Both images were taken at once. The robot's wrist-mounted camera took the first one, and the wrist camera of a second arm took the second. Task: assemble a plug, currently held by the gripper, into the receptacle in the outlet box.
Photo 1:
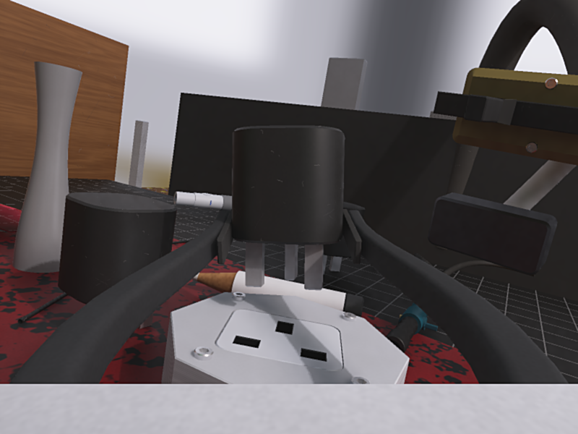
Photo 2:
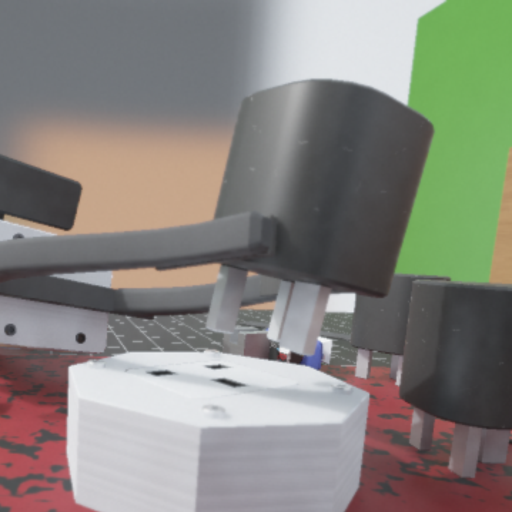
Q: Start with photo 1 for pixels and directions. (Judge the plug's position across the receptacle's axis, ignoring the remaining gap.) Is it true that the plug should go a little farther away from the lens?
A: No

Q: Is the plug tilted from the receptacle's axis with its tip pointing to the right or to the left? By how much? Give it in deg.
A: Right, 9°

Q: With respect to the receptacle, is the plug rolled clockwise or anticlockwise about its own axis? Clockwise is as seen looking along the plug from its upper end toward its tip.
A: Clockwise

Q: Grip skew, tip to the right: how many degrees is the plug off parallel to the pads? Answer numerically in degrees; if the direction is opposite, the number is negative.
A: -1

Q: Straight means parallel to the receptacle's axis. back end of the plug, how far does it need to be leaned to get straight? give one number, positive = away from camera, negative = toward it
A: -5°

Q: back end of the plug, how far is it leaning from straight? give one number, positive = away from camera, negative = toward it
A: +5°

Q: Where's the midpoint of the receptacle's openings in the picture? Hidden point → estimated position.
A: [282, 336]

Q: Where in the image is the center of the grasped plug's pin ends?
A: [288, 282]

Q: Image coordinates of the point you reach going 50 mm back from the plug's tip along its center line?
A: [290, 153]

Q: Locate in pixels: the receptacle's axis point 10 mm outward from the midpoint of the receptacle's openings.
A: [287, 308]

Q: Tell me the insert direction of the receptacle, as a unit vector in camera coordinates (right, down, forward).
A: [-0.16, 0.98, 0.14]

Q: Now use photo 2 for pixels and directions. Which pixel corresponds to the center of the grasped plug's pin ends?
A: [274, 344]

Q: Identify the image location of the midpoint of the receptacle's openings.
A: [211, 376]

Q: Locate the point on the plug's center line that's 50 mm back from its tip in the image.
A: [325, 147]

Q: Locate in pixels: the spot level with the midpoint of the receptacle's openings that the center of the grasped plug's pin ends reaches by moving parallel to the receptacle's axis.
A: [270, 393]

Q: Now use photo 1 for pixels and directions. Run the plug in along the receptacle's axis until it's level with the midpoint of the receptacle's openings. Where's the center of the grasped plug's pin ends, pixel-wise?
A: [282, 313]

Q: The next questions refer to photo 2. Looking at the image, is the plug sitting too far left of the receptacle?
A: No

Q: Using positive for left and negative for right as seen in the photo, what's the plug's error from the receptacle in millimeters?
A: -16.3 mm
